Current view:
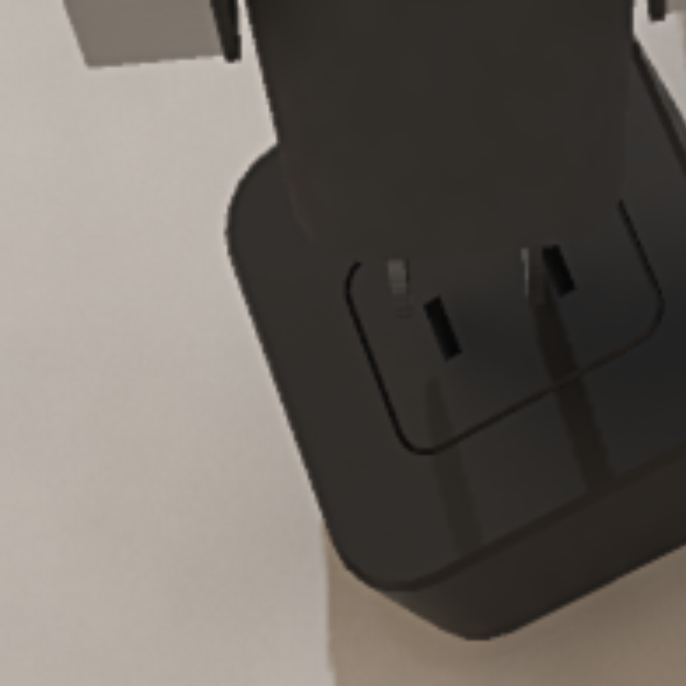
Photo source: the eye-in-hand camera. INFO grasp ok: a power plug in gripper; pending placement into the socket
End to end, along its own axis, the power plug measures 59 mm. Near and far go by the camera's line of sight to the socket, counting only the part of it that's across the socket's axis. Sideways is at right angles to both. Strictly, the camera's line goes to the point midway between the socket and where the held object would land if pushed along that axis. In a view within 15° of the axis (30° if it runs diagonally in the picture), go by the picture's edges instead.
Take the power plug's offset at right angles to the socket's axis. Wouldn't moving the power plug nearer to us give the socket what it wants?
Yes
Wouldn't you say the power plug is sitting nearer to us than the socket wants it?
No
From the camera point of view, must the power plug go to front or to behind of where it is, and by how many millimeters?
To front, 1.7 mm
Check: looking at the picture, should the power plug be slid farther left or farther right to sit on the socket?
Farther right
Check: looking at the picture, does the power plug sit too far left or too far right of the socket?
Too far left
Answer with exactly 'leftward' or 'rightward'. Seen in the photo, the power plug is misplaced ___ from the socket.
leftward
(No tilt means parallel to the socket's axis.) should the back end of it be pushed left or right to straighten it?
left
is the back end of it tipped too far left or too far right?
right
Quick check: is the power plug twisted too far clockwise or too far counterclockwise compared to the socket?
clockwise
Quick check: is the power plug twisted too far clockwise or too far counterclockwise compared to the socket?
clockwise
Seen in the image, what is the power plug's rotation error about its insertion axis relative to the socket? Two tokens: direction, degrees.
clockwise 15
